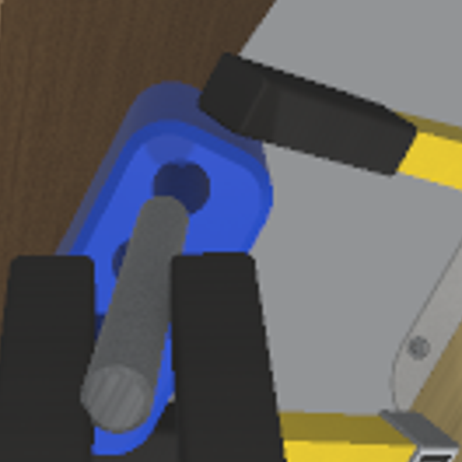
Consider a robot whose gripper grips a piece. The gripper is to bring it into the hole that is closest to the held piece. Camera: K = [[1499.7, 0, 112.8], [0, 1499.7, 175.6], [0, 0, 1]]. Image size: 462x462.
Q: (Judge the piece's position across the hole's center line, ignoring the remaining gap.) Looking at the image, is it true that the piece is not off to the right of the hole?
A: Yes

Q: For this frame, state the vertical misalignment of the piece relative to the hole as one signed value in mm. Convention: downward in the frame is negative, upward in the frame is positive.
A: -3.1 mm

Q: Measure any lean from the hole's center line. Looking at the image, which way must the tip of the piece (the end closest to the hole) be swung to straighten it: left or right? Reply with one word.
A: left
